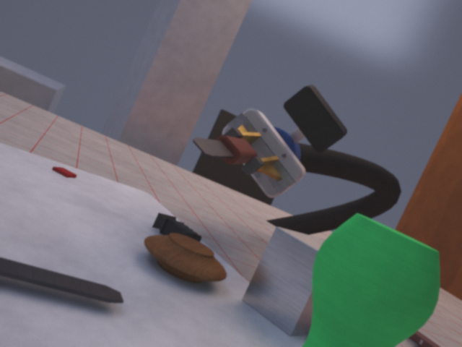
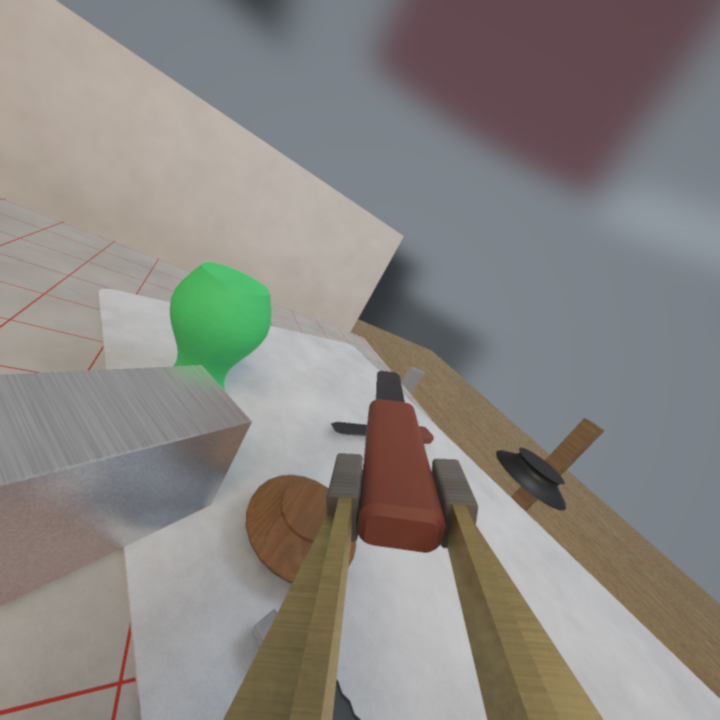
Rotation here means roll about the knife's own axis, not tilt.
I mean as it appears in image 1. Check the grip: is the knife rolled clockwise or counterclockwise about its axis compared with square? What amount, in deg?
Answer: counterclockwise, 5°

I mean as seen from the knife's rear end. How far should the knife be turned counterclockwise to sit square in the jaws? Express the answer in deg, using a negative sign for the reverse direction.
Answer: 5

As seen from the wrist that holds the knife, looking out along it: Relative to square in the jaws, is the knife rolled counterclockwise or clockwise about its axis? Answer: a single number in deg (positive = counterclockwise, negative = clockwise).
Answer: -5
